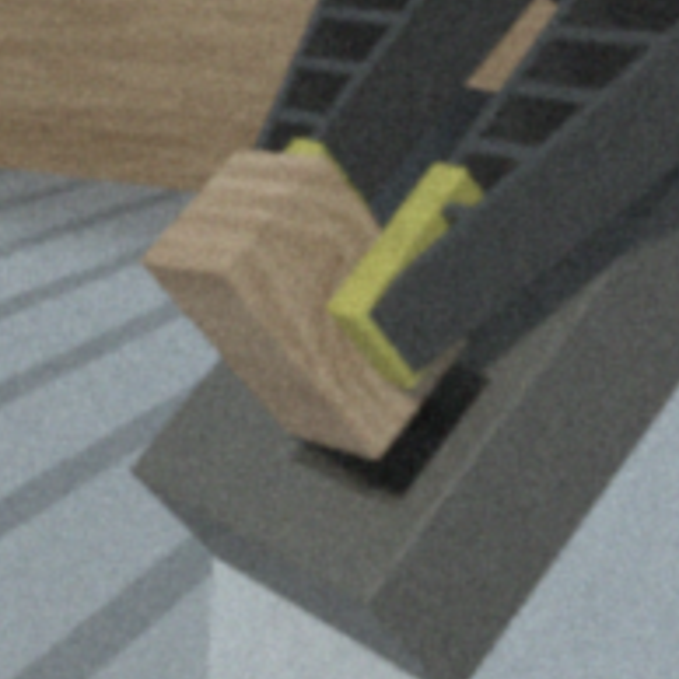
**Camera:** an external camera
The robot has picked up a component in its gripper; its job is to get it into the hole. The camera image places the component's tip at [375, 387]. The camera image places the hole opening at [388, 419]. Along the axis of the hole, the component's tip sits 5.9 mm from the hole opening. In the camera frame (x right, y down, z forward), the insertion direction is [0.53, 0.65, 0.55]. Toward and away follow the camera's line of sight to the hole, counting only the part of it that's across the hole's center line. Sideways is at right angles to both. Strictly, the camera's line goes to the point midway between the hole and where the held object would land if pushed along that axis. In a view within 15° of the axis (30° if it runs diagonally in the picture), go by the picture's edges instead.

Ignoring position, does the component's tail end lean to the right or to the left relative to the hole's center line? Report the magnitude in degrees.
left, 0.3°
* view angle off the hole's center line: 48.8°

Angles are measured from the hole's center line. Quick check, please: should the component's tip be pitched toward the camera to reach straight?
No

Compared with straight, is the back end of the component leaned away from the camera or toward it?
Away from the camera
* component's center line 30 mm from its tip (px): [256, 243]
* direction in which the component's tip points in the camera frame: [0.57, 0.70, 0.42]

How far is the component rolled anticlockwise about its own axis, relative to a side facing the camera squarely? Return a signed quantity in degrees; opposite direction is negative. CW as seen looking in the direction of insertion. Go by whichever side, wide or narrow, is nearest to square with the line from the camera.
21.9

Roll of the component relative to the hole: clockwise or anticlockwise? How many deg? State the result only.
anticlockwise, 2.6°
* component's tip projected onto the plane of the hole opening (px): [395, 411]
